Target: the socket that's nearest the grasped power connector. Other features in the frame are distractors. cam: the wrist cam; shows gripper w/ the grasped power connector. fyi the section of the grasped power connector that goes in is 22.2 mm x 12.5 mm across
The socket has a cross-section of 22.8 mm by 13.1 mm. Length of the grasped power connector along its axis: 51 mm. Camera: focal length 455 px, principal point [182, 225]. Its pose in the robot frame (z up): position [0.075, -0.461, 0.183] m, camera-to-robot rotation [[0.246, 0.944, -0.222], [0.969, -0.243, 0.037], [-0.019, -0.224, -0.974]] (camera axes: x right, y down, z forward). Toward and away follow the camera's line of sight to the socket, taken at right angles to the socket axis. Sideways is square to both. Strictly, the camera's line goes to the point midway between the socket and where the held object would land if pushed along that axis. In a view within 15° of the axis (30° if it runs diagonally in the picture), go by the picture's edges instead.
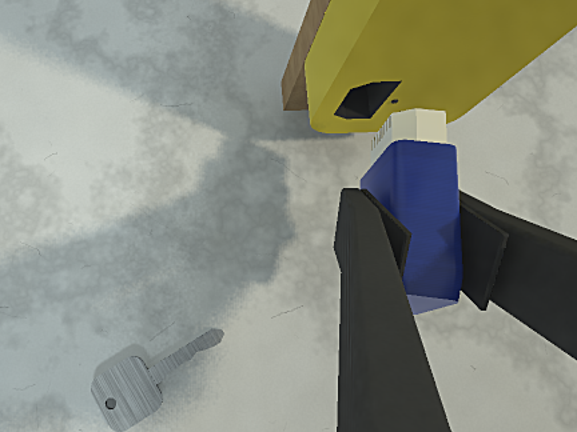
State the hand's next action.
Tilt the grasped power connector's rear end 6° to the right and 9° further from the camera, pivoting on its leading end. Shift the grasped power connector 9.5 mm to the left. Then guide it straight in.

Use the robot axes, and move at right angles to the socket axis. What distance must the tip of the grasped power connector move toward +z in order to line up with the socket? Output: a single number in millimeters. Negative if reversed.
-3.7

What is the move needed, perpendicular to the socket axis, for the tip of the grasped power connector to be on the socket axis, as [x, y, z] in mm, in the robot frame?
[-1.9, -8.5, -3.7]

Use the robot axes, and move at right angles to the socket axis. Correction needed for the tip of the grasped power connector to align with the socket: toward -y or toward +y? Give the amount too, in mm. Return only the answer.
8.5 mm -y

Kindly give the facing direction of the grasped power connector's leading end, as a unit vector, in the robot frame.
[-0.92, 0.37, -0.09]
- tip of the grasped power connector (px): [403, 129]
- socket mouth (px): [363, 101]
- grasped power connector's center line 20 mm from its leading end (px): [403, 193]
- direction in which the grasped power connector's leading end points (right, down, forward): [0.14, -0.94, 0.30]

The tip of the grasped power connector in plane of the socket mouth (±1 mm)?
no
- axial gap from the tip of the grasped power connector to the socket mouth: 11.1 mm
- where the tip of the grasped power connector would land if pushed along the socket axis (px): [397, 94]
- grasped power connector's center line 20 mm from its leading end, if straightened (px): [412, 196]
